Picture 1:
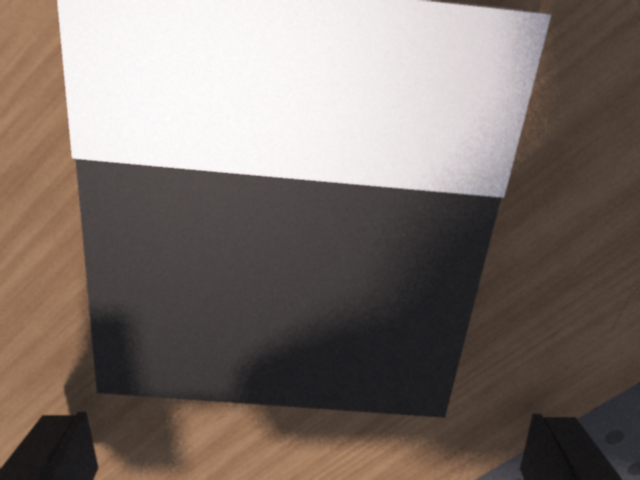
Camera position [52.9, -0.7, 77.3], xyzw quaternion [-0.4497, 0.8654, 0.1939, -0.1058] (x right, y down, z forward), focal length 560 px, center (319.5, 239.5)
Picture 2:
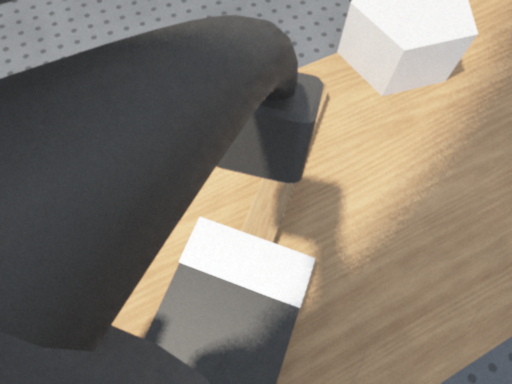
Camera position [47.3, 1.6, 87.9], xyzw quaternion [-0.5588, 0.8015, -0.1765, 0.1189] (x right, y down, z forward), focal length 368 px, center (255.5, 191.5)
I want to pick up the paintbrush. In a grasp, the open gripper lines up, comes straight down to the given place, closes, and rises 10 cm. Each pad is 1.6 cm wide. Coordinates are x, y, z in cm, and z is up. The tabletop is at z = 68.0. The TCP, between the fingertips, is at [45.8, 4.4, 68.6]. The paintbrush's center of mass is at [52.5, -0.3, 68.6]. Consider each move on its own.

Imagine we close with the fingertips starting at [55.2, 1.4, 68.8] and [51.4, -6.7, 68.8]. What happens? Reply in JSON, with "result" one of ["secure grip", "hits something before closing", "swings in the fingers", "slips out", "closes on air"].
{"result": "hits something before closing"}

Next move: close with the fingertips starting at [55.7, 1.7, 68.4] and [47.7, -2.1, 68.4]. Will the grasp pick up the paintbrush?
Yes.

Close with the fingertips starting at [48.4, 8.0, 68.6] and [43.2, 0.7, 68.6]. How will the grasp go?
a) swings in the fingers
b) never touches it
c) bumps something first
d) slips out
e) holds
b

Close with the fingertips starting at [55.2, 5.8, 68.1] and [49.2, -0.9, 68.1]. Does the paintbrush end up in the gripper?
No
